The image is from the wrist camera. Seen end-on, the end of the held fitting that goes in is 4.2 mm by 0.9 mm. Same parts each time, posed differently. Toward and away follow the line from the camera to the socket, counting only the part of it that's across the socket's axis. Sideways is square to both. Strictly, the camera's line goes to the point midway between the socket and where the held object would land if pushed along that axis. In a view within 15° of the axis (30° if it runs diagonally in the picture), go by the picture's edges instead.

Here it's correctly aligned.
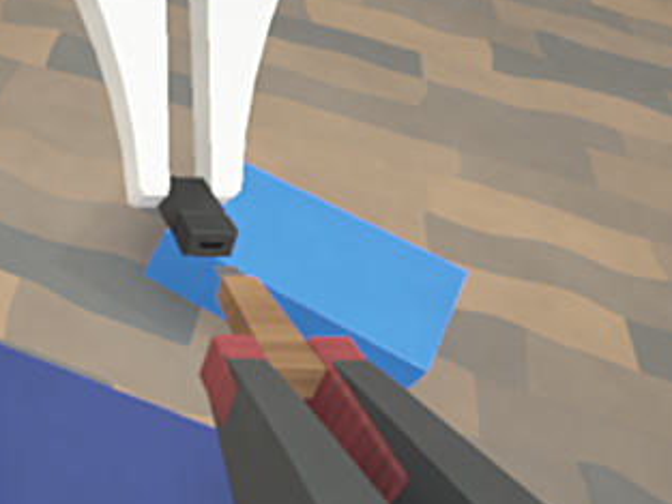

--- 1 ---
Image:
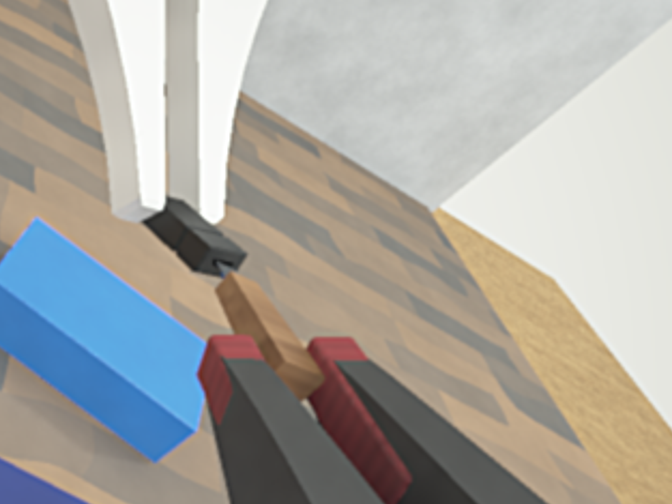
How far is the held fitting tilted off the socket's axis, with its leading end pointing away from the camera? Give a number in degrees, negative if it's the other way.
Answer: 9
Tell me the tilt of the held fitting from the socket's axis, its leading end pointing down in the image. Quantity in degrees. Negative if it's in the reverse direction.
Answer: -10
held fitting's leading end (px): (224, 268)

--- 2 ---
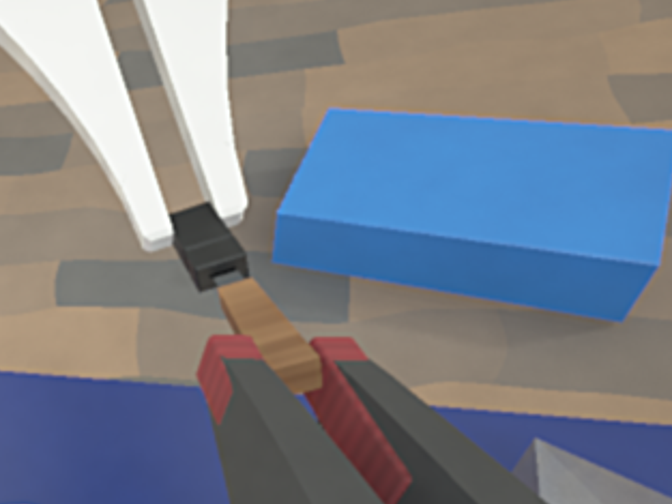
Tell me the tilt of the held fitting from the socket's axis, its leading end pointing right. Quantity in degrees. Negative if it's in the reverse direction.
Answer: 0
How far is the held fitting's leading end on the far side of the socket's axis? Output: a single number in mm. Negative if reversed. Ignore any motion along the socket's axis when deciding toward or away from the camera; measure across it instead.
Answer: 0
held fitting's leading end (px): (225, 276)

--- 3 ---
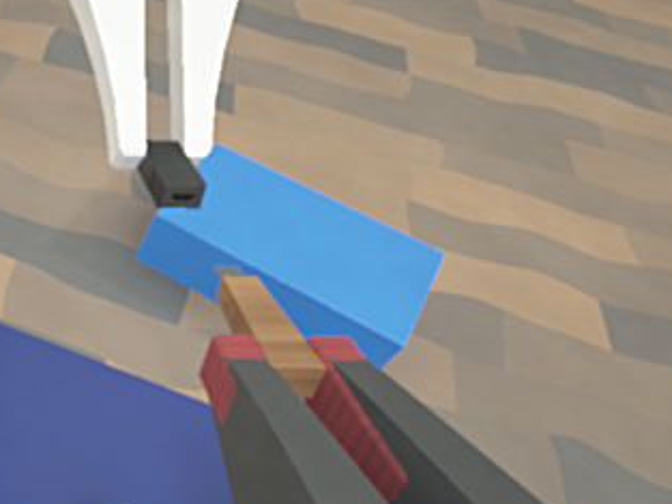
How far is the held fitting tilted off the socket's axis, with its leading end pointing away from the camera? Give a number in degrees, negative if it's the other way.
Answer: 0
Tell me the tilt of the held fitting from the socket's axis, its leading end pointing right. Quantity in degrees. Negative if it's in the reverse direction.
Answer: 0
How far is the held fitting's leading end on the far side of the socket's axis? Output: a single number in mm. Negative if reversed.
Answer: 0
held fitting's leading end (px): (225, 268)

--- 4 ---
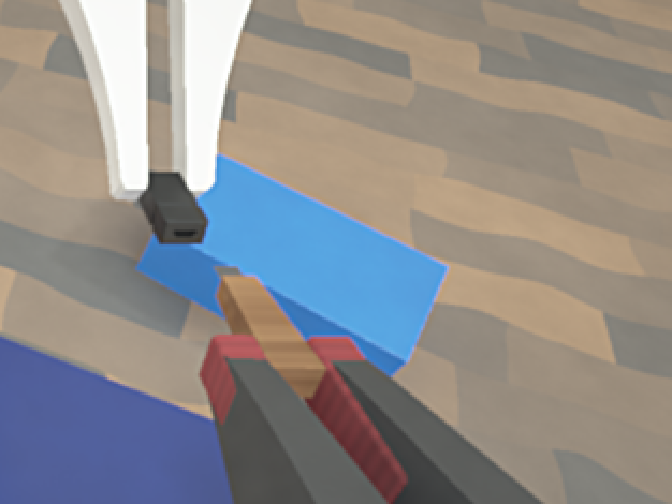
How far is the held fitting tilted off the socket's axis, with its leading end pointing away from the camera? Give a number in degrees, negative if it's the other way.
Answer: 0
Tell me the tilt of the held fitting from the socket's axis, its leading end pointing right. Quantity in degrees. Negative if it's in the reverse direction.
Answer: 0
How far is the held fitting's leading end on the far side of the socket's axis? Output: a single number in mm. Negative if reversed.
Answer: -4
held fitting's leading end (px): (224, 268)

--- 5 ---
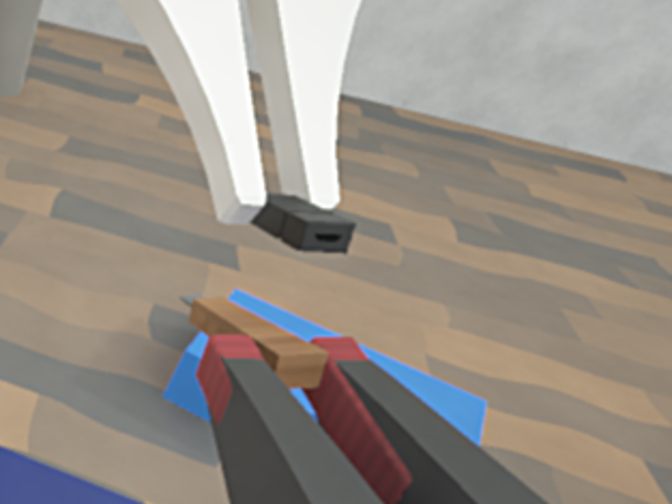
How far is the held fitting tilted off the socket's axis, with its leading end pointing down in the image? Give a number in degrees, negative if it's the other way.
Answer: 0
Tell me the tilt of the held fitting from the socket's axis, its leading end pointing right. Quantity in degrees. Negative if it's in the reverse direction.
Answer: -10
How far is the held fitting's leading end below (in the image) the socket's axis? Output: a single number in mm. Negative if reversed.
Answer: 11
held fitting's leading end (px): (189, 297)

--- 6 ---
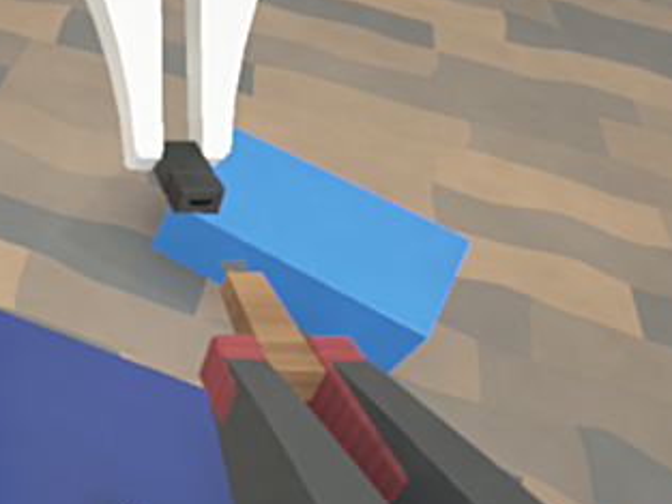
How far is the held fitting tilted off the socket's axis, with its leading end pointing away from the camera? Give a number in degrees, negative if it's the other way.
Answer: -1
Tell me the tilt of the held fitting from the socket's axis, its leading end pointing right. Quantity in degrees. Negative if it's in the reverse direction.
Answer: 1
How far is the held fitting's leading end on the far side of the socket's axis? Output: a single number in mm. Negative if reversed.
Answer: -1
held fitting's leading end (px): (230, 262)

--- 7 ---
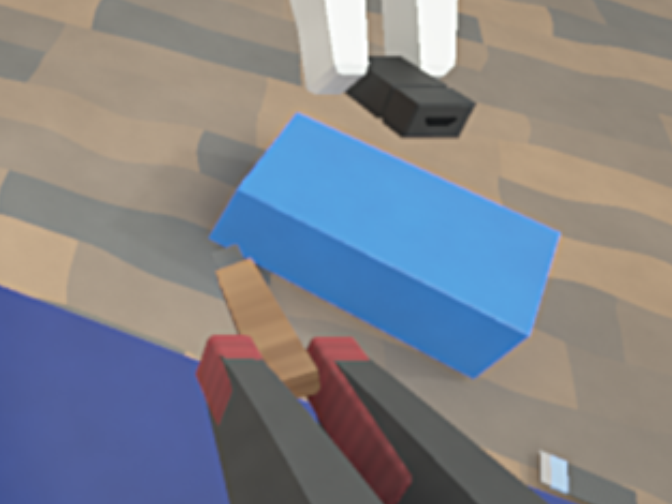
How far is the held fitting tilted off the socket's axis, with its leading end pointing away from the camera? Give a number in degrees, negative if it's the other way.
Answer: -8
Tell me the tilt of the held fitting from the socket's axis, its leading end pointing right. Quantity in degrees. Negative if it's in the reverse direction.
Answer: 5
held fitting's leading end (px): (224, 250)
